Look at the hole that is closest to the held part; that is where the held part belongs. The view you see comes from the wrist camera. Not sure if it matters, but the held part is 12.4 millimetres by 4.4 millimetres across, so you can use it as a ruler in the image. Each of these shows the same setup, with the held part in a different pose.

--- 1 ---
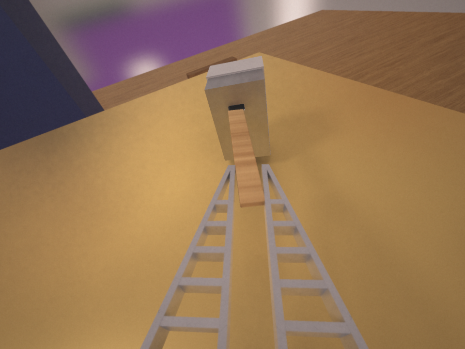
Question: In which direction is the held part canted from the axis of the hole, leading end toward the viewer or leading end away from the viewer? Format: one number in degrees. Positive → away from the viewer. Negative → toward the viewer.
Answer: 2
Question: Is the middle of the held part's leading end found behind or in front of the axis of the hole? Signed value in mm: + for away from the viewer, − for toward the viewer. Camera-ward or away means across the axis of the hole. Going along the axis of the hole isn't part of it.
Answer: 2
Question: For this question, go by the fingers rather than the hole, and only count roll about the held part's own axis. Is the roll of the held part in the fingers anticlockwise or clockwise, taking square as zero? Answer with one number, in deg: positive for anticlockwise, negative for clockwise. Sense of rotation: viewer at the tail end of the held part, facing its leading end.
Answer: 0
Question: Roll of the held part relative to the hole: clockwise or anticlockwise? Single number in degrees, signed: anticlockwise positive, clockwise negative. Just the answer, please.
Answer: -7
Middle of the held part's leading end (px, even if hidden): (235,112)

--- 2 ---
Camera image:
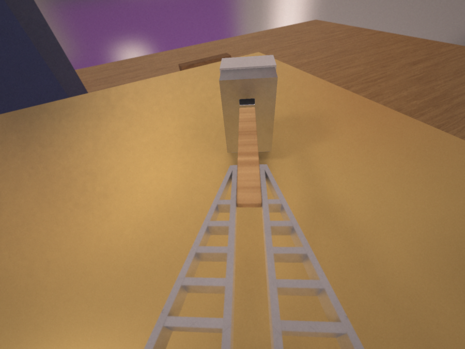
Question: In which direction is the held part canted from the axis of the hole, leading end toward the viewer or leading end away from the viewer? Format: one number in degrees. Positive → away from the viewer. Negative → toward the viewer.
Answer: 0
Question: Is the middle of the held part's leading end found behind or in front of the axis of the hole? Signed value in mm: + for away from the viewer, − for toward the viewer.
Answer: 0
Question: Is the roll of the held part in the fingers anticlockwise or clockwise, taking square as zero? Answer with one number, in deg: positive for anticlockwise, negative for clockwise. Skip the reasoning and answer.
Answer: 0
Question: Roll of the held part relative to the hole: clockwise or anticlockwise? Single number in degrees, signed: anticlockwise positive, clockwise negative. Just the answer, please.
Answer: 0
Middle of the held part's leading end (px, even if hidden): (247,109)

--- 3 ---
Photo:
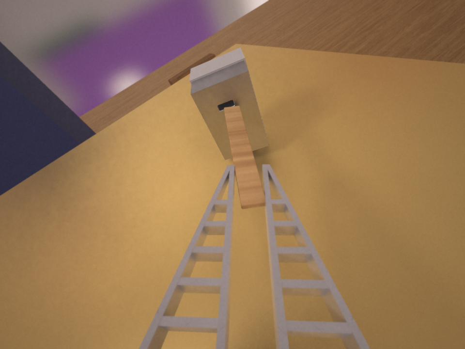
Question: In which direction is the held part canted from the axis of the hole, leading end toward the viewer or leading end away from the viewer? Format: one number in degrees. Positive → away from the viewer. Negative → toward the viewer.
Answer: 0
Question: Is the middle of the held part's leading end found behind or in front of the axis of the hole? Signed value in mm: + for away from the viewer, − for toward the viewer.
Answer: 2
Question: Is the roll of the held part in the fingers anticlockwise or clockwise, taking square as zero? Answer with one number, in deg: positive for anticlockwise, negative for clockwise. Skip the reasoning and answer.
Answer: 0
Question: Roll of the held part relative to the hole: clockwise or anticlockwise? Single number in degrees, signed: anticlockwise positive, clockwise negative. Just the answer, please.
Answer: -15
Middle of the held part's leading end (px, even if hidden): (231,108)
